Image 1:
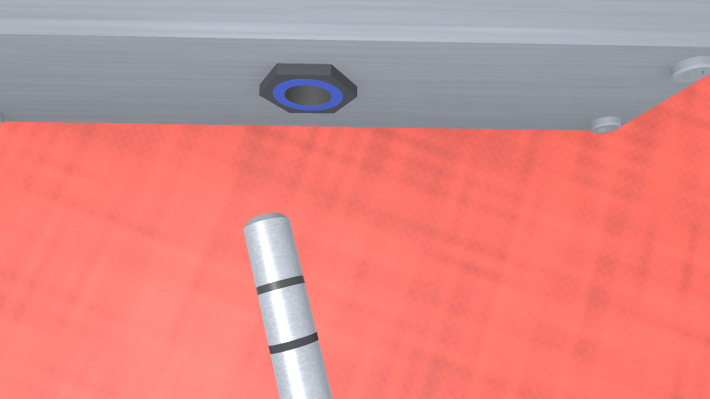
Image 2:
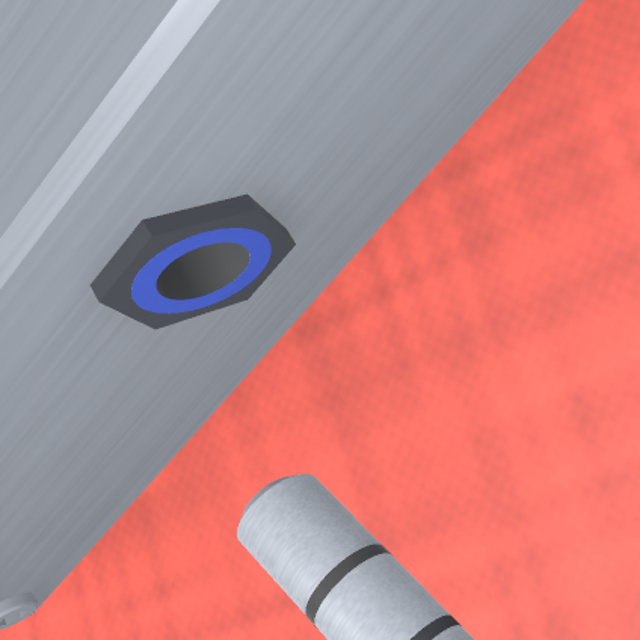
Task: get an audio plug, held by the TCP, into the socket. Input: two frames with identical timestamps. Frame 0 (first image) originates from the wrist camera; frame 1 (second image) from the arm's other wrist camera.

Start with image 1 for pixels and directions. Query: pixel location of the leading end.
(265, 217)
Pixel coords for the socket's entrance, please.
(308, 95)
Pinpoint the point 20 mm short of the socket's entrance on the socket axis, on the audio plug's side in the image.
(303, 231)
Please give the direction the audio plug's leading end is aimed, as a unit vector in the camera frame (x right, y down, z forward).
[-0.26, -0.95, 0.20]
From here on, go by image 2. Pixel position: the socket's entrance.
(204, 271)
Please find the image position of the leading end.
(271, 500)
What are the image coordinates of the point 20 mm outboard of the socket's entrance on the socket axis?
(324, 478)
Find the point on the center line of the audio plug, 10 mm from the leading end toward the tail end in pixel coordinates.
(355, 590)
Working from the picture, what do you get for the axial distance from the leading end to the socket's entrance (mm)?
18.2 mm
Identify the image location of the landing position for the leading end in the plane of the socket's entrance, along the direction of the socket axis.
(168, 314)
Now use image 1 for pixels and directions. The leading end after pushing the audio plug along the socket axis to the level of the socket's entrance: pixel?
(271, 95)
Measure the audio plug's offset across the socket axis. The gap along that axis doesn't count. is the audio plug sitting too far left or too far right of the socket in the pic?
too far left
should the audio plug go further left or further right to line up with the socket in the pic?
further right
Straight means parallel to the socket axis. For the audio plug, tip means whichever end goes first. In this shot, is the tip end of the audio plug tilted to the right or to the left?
It's tilted to the left.
